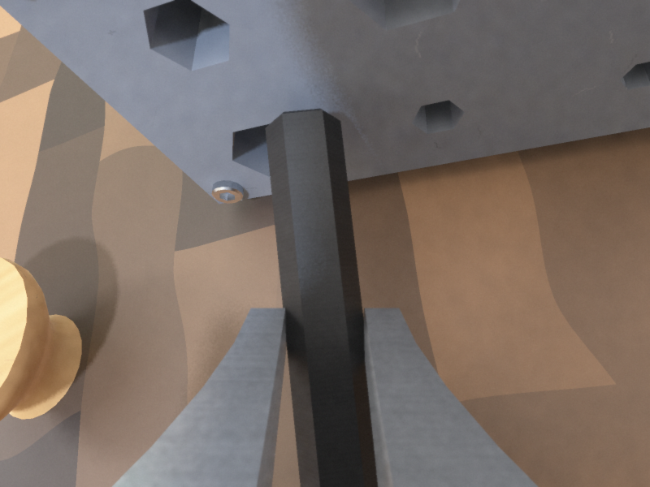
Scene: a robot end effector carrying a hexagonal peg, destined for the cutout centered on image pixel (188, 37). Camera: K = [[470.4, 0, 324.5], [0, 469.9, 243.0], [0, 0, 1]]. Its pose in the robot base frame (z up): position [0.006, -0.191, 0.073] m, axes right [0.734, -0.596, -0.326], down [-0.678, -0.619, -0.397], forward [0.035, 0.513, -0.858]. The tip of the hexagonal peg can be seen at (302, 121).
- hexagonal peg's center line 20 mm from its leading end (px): (318, 268)
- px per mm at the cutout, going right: 9.0
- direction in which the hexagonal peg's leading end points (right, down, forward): [-0.11, -0.99, 0.11]
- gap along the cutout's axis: 3.1 mm
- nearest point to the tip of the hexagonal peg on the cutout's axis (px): (185, 56)
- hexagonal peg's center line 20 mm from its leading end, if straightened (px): (298, 257)
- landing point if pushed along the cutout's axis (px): (303, 104)

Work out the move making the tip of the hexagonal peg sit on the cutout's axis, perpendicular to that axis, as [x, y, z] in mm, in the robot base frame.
[-6.6, 5.4, 14.9]

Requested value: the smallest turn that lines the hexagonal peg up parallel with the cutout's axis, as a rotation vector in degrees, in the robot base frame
[-15, 12, 0]

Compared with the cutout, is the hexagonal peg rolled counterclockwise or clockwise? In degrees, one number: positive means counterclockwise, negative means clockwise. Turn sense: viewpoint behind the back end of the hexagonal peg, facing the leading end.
-19

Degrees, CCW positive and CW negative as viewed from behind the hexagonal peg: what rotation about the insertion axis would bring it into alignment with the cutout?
19°

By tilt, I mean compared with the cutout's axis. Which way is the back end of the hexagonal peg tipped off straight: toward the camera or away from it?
The back end is tipped away from the camera.

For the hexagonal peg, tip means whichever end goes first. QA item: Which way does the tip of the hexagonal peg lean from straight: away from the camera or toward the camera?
The tip leans 17° toward the camera.

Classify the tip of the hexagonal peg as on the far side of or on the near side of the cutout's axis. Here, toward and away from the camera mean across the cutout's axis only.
far side

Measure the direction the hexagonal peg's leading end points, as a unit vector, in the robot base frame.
[0.59, 0.73, 0.34]

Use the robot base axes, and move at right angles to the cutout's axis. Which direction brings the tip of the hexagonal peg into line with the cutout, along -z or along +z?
+z

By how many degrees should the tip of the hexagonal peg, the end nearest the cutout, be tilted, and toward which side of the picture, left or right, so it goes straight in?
10° to the right
